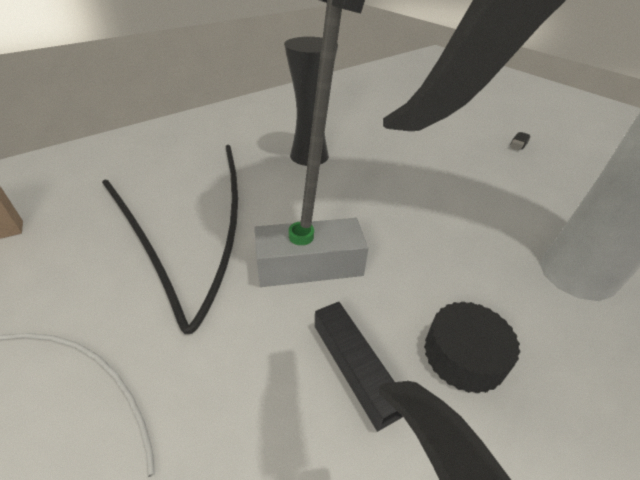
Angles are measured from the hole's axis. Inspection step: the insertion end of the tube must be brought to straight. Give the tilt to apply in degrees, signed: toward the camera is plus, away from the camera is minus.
-5°
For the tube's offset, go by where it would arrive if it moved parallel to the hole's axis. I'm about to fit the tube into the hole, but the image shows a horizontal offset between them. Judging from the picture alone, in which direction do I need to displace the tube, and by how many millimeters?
Left, 3.3 mm.
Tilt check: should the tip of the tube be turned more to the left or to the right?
right
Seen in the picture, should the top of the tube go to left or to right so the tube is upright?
left
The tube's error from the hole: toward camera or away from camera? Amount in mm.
Toward camera, 7.3 mm.
